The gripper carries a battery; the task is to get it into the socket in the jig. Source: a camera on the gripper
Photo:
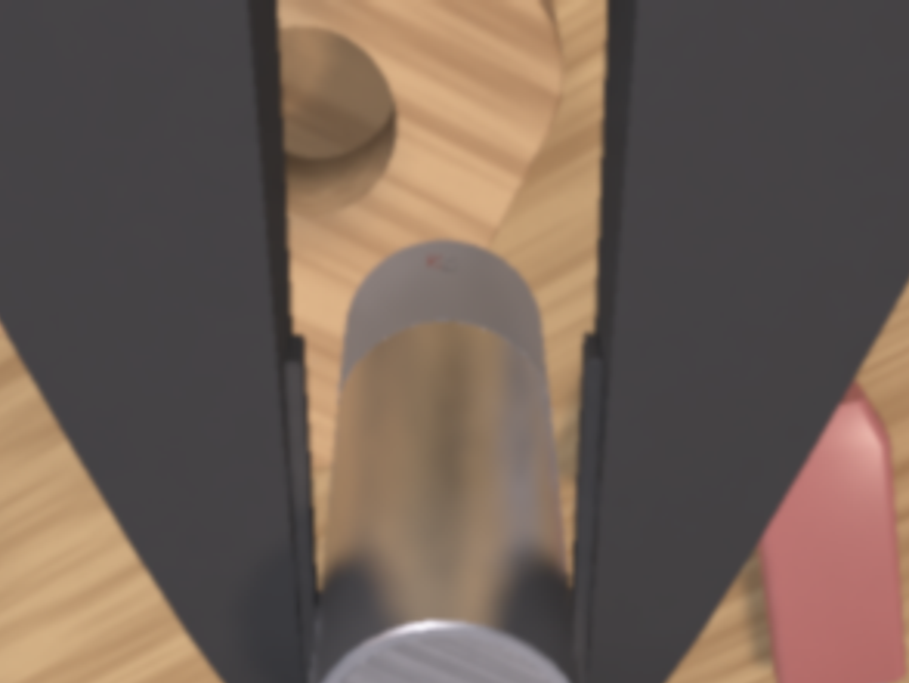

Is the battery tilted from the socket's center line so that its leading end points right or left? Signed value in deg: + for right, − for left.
0

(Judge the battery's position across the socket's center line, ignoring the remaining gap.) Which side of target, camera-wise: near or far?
Far.
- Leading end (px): x=443, y=337
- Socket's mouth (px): x=306, y=123
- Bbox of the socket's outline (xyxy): [214, 25, 397, 215]
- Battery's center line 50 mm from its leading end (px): x=444, y=624
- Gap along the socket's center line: 36.9 mm
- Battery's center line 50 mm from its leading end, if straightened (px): x=444, y=624
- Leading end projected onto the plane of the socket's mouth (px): x=443, y=196
